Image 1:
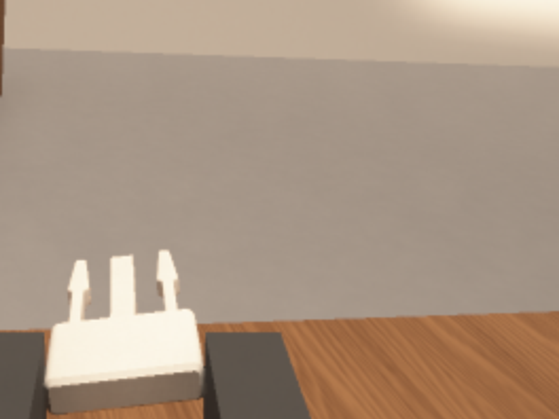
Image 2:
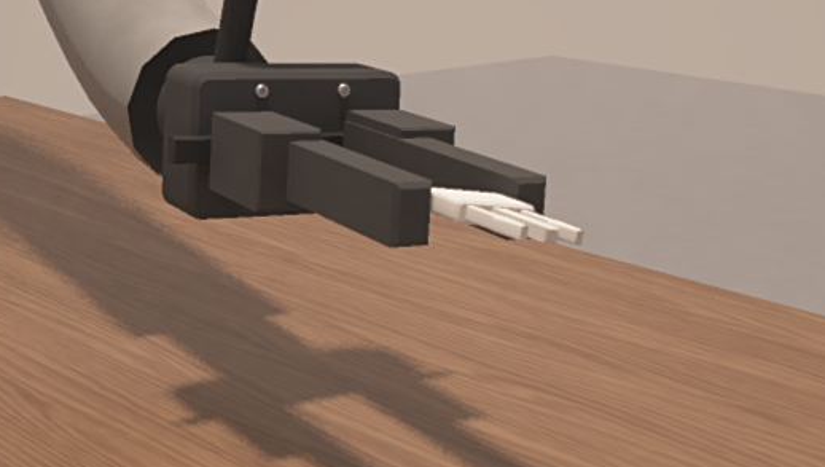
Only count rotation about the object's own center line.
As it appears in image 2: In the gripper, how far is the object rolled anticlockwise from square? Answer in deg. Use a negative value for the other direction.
-7
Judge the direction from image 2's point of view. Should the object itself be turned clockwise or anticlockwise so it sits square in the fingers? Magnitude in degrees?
7 degrees anticlockwise
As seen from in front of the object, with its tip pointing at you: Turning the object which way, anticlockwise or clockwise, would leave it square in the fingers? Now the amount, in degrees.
7 degrees anticlockwise
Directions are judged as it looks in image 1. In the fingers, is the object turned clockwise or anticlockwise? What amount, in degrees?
7 degrees anticlockwise
